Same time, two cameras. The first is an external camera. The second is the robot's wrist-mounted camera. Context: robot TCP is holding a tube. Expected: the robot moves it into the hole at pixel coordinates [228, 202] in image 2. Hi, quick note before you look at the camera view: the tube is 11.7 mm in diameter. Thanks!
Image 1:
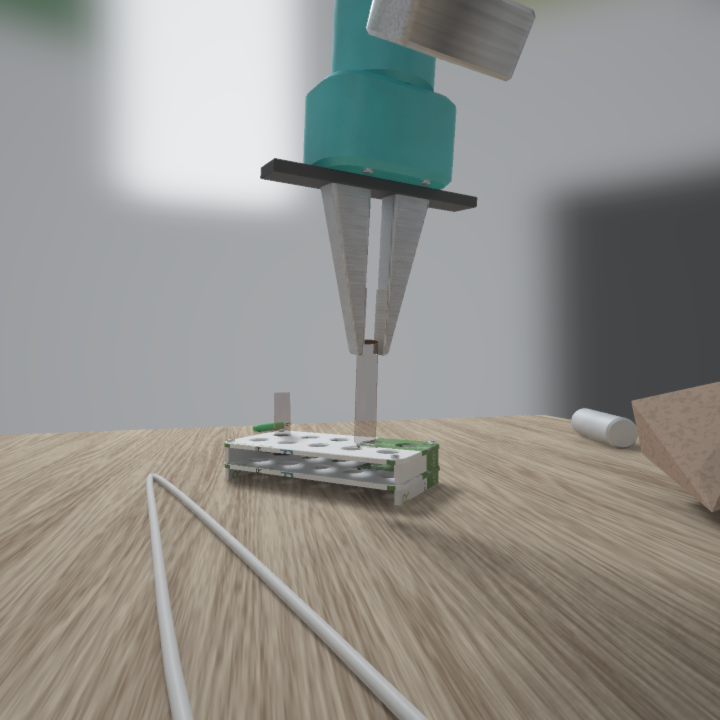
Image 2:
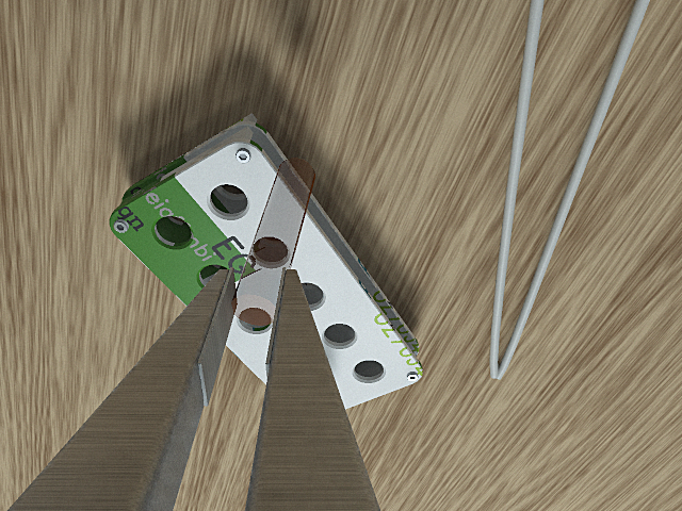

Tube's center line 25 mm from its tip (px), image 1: (366, 397)
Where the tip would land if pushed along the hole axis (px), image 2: (299, 158)
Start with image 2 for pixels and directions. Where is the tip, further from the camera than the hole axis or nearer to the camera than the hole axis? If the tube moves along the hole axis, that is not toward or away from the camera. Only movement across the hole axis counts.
Nearer
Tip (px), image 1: (364, 443)
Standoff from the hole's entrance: 9.0 mm
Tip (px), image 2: (297, 172)
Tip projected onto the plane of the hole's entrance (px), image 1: (365, 460)
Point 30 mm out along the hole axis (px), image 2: (211, 254)
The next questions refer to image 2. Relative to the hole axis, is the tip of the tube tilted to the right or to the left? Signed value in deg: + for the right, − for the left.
5
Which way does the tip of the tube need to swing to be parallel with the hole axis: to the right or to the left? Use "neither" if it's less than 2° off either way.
Left
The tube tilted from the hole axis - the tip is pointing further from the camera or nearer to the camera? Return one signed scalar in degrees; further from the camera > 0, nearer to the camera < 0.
-11
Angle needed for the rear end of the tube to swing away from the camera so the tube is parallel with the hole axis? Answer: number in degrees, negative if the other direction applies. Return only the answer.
-11
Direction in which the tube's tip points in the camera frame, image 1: [-0.03, 0.98, -0.20]
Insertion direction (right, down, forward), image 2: [0.00, -0.59, 0.81]
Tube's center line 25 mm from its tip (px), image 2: (280, 225)
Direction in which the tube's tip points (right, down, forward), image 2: [0.13, -0.70, 0.70]
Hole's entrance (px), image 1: (388, 451)
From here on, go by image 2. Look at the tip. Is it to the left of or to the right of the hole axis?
Right
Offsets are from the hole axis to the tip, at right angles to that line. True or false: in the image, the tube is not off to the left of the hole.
True
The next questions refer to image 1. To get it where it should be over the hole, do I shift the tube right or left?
right
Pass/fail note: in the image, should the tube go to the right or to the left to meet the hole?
To the right
